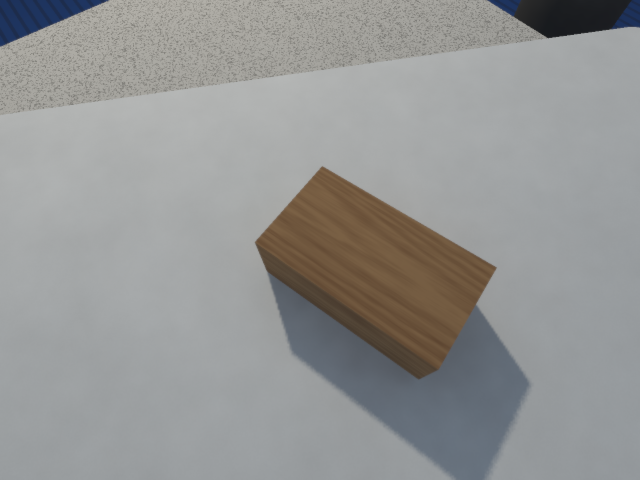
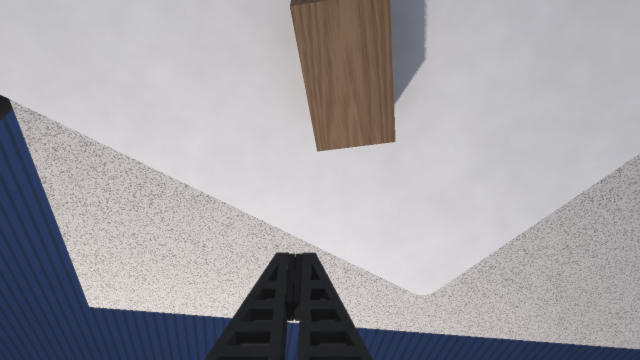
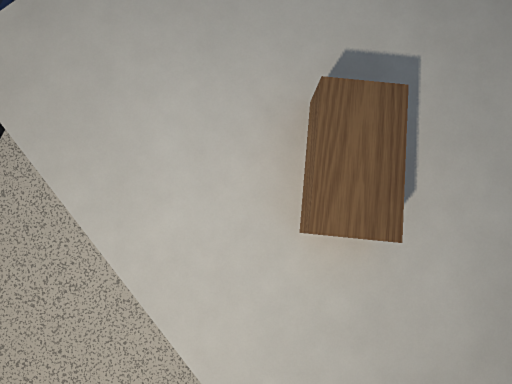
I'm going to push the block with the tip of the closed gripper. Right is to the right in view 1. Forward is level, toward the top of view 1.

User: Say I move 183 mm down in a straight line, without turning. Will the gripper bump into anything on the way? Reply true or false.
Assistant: true
